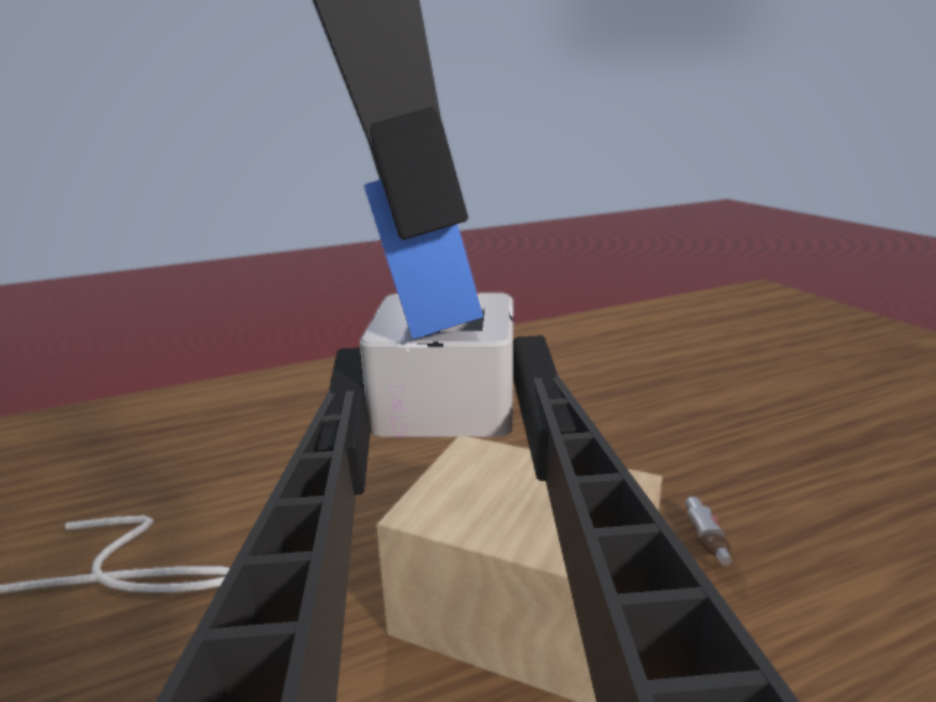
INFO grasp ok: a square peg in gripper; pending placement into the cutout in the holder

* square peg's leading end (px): (443, 321)
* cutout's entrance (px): (450, 319)
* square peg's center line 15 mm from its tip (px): (423, 254)
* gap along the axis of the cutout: 2.7 mm
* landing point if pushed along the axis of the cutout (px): (444, 332)
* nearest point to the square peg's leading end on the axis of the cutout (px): (450, 307)
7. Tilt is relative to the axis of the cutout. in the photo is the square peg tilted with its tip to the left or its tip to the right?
right
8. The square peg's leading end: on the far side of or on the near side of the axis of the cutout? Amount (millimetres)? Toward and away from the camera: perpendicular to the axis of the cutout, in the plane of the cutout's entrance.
near side, 8.7 mm
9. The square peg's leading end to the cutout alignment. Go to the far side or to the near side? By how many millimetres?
far side, 8.7 mm
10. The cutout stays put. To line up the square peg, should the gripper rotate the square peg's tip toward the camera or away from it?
Rotate the tip 6° away from the camera.
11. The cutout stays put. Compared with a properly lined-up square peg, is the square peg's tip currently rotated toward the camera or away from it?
The tip is rotated 6° toward the camera.
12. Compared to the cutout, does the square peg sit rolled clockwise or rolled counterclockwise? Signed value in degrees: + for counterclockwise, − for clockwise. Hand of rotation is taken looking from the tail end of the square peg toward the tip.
+14
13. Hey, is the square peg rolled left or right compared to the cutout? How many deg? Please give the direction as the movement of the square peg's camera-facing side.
right, 14°
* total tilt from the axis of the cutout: 15°
